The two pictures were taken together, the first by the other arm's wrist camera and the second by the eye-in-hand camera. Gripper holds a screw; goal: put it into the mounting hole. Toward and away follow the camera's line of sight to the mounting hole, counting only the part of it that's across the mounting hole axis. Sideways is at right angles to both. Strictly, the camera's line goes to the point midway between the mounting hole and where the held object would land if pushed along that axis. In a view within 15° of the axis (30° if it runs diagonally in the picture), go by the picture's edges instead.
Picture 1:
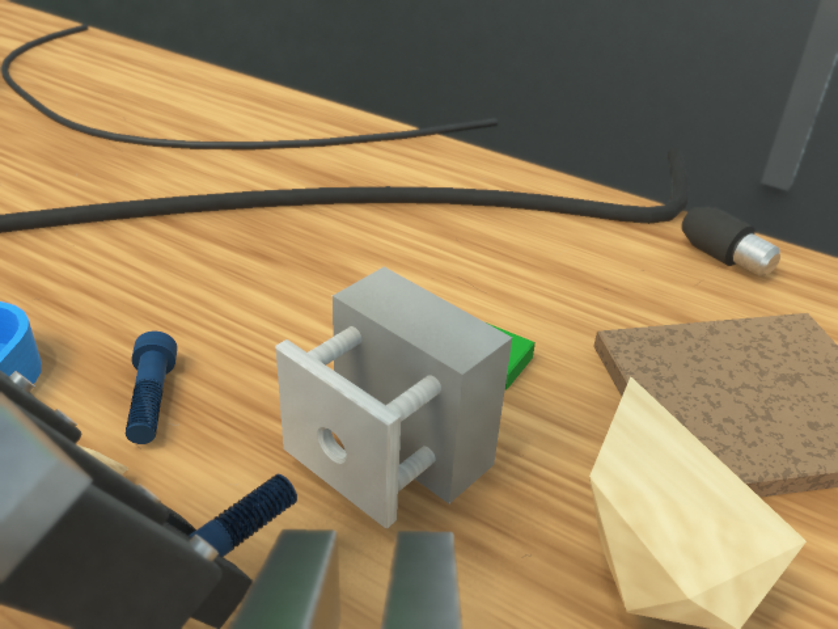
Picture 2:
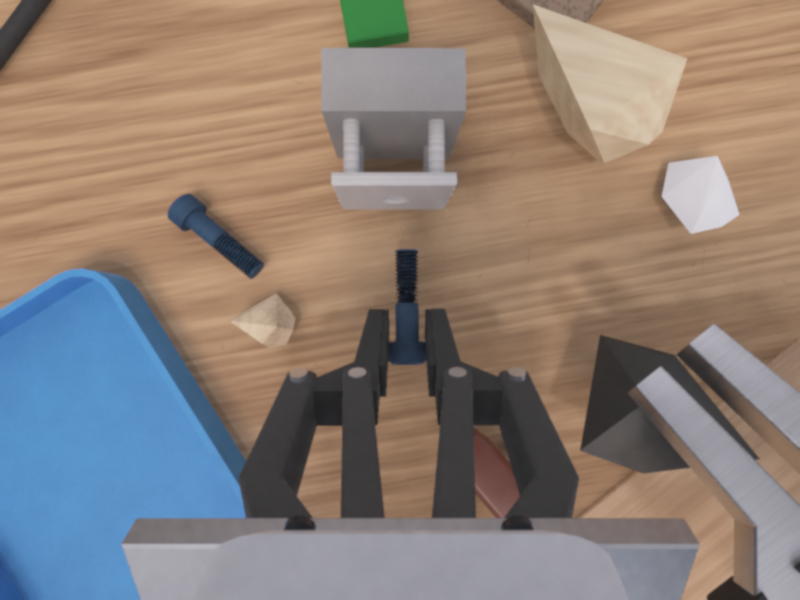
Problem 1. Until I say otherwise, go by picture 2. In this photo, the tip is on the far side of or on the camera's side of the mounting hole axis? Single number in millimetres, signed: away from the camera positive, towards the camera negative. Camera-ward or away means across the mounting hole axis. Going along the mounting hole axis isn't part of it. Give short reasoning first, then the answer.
Picture 2: tip at (406, 250), mounting hole at (395, 200)
Picture 1: tip at (286, 488), mounting hole at (331, 445)
Let g be the gap along the axis, d the offset away from picture 2's camera, and s the offset to the right in picture 2
s ≈ 3.8 mm
In picture 2 it looks 16.3 mm out along the axis: 0.97 g + 0.23 d = 16.3
In picture 1 it looks 1.9 mm across the axis (down is positive): 0.59 d + 0.8 s = 1.9
Solving: g = 17.3 mm, d = -1.9 mm
Answer: -1.9

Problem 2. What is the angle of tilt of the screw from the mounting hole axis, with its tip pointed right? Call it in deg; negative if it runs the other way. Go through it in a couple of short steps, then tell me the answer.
Tip at (406, 250)
30 mm back along its center line: (407, 341)
If it were straight, that would be at (407, 341)
The difference has a component of 0.0 px left
At about 3.04 px/mm, that's 0.0 / 3.04 = 0.0 mm
Its tail end leans asin(0.0 / 30) = 0° that way
Answer: 0

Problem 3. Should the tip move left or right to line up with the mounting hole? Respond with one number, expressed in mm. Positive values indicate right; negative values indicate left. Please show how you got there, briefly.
Tip at (406, 250), mounting hole at (395, 200)
Gap along the axis ≈ 17.2 mm
Pushed straight in, it lands at (406, 198)
Its miss has a component of 11.3 px right
Scale that way ≈ 2.99 px/mm
Offset = 11.3 / 2.99 = 3.8 mm
Answer: -3.8

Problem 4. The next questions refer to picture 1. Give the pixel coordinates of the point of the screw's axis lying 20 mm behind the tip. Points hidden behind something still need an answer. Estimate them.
(212, 541)

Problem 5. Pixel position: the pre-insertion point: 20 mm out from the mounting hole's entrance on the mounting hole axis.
(266, 492)

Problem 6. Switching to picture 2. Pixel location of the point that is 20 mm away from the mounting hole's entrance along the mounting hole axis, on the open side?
(395, 259)

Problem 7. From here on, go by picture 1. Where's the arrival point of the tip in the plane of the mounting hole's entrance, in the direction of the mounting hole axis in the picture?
(342, 447)
